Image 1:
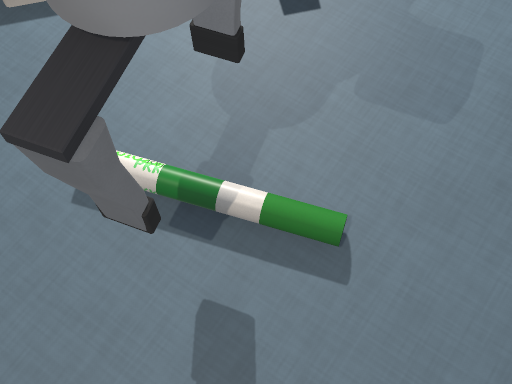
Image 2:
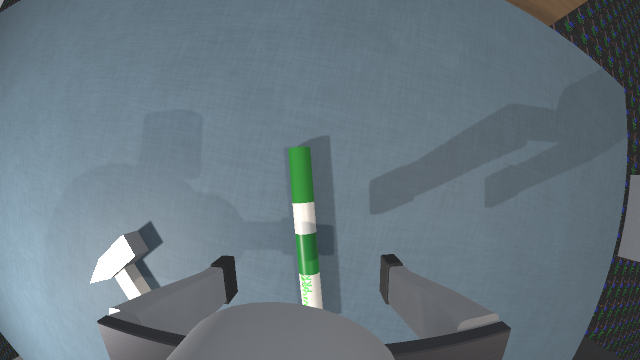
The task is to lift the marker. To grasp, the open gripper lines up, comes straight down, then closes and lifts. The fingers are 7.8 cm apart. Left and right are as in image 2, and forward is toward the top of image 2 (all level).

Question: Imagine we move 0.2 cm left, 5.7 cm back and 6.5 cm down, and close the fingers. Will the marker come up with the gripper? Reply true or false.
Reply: true

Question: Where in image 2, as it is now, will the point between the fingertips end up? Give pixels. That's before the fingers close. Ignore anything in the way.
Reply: (309, 310)

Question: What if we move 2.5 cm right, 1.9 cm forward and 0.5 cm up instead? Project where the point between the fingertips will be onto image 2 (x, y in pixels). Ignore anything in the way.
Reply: (355, 245)

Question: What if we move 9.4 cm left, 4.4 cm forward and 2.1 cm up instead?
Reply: (127, 193)

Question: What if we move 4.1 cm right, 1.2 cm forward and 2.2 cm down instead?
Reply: (376, 244)

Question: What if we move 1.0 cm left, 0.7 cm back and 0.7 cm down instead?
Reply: (289, 283)
